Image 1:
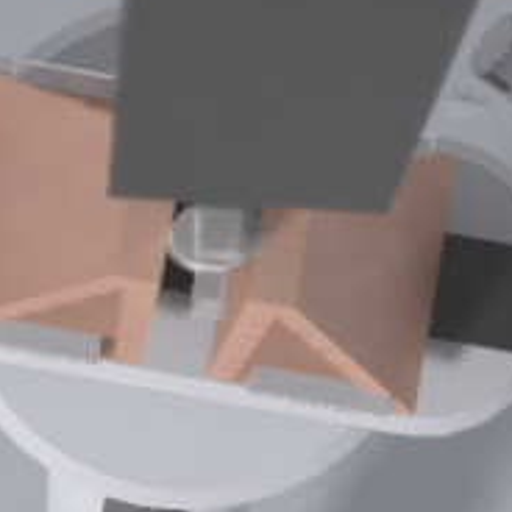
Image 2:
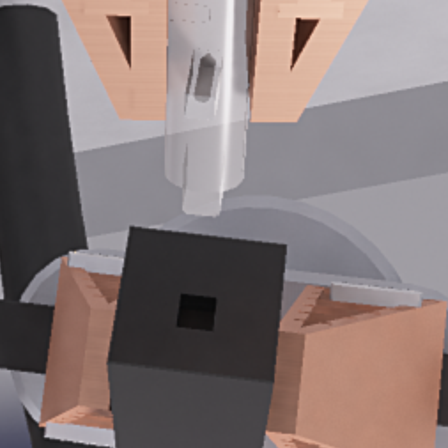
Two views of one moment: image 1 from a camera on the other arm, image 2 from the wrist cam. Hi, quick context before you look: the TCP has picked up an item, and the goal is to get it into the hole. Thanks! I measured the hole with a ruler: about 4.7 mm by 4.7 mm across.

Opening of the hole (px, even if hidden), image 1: [252, 106]
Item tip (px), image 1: [220, 232]
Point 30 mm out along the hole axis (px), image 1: [221, 238]
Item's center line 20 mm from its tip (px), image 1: [212, 239]
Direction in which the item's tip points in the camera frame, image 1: [0.06, -0.16, -0.98]
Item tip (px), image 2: [202, 205]
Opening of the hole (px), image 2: [196, 312]
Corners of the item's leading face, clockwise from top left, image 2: [190, 194], [218, 197], [215, 216], [186, 213]
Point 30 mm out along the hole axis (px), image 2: [200, 200]
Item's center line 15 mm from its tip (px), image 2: [206, 101]
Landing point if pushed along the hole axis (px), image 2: [198, 311]
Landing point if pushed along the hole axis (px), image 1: [250, 105]
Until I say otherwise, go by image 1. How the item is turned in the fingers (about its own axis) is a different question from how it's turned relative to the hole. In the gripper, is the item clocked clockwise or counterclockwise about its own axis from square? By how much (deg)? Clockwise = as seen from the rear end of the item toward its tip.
7° clockwise
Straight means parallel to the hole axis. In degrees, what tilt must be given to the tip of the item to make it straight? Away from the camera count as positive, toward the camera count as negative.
+18°
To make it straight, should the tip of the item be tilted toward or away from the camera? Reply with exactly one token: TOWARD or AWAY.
AWAY
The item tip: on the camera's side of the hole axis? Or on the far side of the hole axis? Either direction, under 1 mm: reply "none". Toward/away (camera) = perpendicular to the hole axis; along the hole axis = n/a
none
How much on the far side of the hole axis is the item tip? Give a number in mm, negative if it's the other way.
0
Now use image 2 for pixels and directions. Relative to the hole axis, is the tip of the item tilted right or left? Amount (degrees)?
0°
